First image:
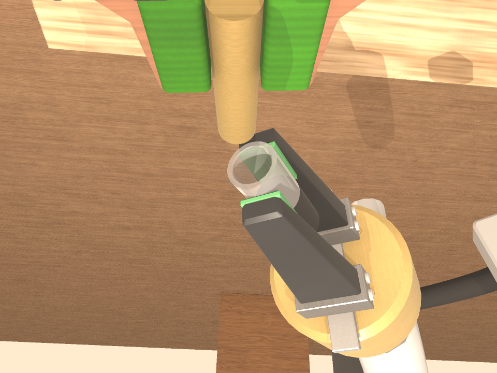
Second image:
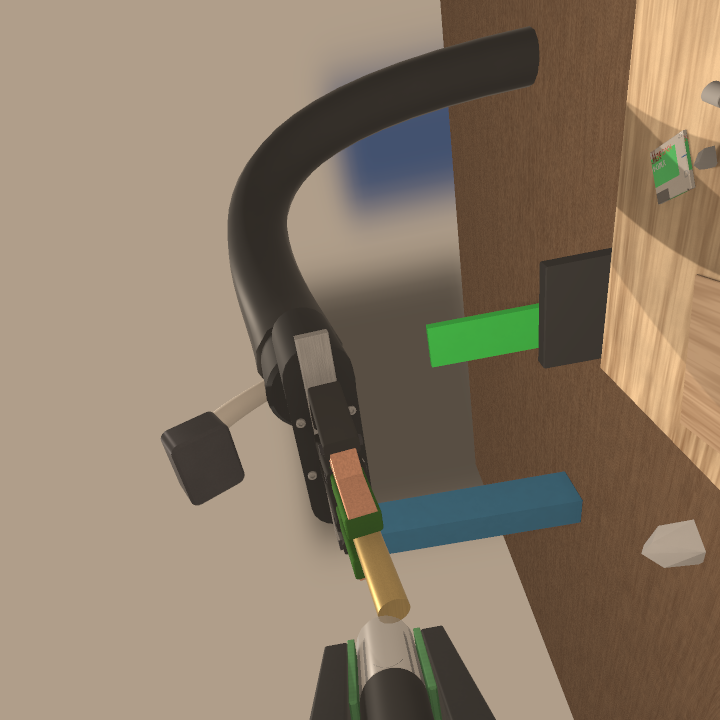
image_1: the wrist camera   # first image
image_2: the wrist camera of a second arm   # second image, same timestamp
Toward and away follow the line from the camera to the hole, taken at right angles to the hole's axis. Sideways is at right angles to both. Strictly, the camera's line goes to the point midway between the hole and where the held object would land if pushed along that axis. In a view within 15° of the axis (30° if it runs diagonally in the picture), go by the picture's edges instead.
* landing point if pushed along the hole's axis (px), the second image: [399, 636]
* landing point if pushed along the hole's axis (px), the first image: [255, 151]
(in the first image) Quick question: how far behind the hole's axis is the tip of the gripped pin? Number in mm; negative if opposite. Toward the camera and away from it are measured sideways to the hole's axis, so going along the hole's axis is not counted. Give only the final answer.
3.4
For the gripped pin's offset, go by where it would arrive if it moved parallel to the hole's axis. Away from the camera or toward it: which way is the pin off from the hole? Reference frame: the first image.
away
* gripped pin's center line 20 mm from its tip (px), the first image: [236, 87]
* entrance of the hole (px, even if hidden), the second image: [385, 644]
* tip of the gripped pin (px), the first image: [236, 127]
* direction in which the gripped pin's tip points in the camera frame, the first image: [-0.02, 0.38, 0.93]
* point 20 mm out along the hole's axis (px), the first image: [222, 129]
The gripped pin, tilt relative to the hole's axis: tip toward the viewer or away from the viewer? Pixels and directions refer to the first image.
away
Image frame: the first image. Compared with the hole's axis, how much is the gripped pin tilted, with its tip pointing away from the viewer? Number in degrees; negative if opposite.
20
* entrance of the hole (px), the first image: [251, 164]
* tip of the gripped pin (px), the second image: [394, 611]
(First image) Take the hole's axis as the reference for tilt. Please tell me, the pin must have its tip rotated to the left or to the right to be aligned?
To the right.
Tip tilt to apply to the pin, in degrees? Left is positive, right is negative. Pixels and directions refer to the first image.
-17°
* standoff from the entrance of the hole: 13.7 mm
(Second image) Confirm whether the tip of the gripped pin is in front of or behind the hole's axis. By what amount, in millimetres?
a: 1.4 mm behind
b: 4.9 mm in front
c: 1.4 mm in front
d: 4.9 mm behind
c
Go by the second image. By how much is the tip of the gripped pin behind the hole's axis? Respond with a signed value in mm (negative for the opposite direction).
-1.4
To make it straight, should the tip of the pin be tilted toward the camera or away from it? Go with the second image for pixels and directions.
The tip should be tilted 25° toward the camera.
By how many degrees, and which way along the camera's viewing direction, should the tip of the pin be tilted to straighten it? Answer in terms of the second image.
25° toward the camera
